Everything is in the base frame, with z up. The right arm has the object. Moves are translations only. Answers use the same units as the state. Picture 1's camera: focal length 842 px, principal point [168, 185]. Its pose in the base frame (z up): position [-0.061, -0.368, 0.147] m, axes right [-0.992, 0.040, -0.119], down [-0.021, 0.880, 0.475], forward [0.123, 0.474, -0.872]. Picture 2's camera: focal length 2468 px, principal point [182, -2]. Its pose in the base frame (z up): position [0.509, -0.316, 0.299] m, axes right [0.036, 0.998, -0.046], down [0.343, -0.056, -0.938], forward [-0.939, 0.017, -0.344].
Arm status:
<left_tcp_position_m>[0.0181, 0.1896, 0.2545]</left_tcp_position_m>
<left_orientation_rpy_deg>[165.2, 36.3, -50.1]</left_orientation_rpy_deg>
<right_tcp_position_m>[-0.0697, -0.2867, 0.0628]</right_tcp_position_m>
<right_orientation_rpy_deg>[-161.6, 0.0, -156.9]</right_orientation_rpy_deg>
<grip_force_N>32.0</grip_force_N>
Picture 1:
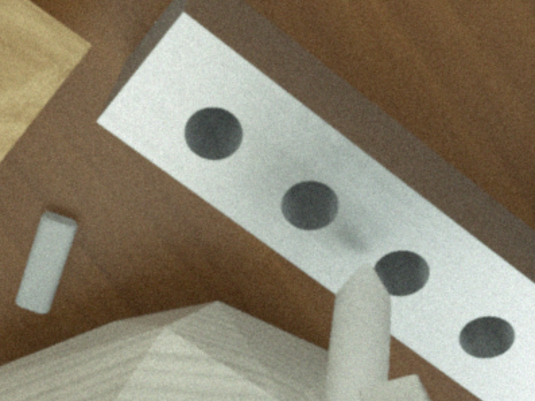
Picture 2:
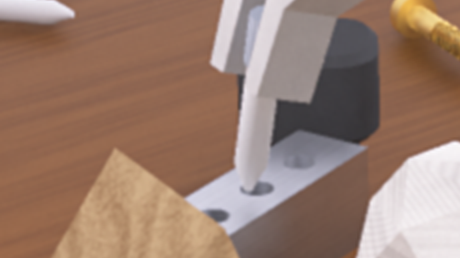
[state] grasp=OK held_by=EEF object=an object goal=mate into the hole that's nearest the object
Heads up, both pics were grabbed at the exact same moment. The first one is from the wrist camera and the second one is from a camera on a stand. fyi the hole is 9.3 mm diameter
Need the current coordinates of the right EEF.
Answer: [-0.0697, -0.2867, 0.0628]

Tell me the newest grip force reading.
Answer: 32.0 N
